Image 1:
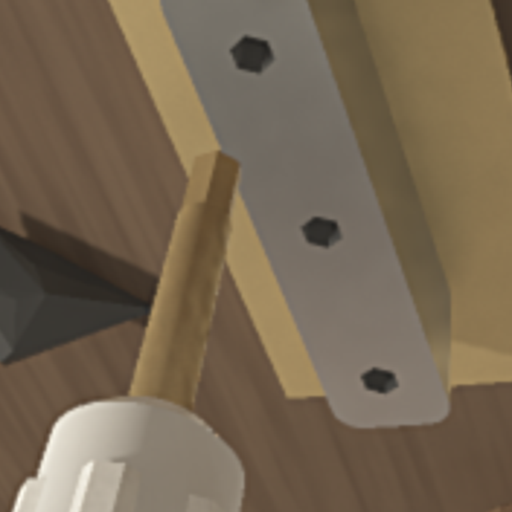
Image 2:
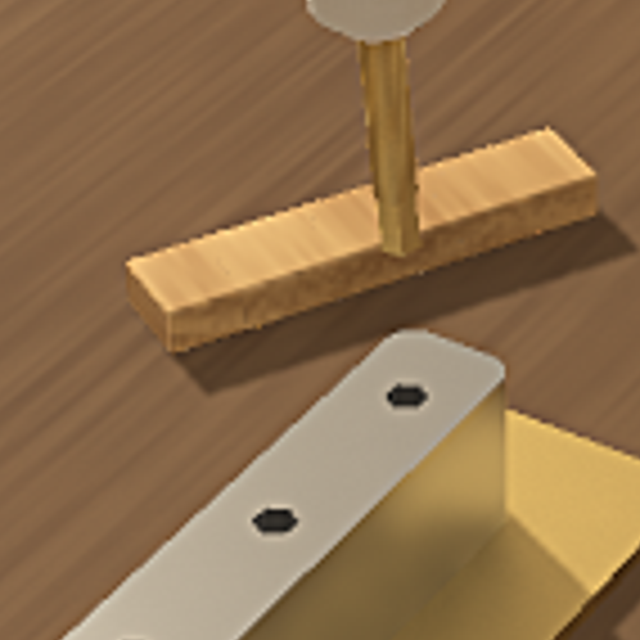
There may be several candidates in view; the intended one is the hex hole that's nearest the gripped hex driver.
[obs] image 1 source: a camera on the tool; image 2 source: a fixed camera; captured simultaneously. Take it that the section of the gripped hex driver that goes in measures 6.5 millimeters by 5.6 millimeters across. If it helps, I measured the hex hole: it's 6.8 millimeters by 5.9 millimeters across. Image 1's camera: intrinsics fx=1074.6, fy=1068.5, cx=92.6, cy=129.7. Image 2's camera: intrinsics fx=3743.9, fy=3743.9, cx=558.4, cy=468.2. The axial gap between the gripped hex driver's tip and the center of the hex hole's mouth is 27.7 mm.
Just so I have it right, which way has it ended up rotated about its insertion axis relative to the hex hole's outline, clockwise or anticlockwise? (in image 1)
Clockwise

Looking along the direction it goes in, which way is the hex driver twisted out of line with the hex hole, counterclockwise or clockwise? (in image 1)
It's twisted 22° clockwise out of line.

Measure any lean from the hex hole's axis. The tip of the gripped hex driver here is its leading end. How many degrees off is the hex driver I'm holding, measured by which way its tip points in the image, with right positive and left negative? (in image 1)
-2°

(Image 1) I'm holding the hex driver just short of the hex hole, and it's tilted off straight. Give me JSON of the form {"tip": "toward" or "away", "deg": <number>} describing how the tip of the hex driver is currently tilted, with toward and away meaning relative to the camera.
{"tip": "toward", "deg": 4}

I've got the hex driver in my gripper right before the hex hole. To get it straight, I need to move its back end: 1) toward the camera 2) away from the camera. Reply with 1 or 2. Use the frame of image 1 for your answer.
1

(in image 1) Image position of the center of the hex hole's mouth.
(252, 54)

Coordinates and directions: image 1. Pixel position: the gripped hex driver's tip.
(218, 167)

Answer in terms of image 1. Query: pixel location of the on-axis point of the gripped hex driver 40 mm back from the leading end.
(153, 433)

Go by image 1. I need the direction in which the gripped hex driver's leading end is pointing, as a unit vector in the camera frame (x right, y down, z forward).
[0.24, -0.62, 0.74]

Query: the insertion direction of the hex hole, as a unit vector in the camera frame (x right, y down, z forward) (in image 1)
[0.27, -0.56, 0.78]

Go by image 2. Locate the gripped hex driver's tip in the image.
(400, 244)

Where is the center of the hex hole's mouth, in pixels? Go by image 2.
(406, 396)

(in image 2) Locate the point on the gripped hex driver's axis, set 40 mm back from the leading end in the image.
(378, 17)

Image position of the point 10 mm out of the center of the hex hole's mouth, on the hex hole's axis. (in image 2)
(404, 342)

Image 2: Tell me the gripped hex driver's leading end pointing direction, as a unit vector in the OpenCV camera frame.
[0.05, 0.74, 0.68]

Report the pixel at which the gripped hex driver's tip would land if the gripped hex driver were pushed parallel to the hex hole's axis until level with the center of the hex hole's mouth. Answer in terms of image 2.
(406, 396)

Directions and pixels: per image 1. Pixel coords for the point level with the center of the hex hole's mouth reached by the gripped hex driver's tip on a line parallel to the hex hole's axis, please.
(252, 55)

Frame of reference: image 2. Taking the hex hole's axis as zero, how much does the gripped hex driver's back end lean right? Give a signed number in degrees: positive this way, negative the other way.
-3

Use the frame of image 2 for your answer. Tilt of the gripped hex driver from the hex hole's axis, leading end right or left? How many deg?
Right, 3 degrees
